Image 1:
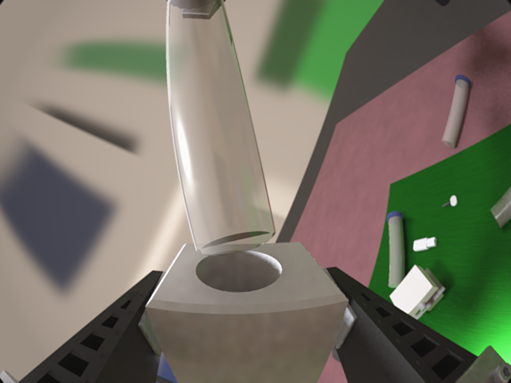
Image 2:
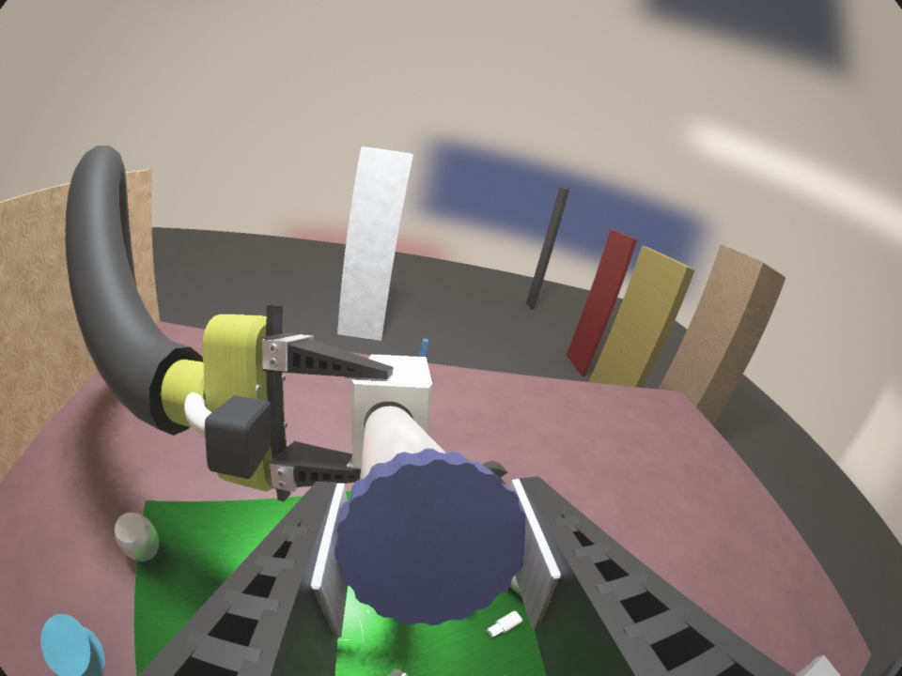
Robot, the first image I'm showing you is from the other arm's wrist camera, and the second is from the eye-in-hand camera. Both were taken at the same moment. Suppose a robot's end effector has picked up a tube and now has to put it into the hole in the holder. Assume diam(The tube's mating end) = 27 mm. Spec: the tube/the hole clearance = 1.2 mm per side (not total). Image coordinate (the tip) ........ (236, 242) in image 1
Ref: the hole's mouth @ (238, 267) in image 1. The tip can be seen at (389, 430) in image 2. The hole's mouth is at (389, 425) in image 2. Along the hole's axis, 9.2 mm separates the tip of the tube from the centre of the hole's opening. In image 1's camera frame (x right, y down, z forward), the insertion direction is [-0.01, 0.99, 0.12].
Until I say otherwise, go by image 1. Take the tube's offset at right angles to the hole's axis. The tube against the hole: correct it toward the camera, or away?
toward the camera

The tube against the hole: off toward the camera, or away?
away

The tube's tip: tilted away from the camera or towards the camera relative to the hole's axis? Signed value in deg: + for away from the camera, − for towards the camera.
-6.6

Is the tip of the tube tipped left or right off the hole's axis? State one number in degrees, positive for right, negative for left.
11.9

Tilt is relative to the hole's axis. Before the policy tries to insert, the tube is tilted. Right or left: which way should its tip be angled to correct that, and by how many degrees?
Left, 11.9 degrees

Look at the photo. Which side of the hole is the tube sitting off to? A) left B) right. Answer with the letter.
A
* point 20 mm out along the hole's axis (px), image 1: (237, 211)
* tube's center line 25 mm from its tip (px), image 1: (219, 167)
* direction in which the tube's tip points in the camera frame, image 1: [0.21, 0.98, 0.03]
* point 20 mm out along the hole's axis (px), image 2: (386, 438)
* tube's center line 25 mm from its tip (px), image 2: (392, 438)
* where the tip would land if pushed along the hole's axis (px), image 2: (390, 424)
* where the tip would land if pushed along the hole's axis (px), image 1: (236, 266)
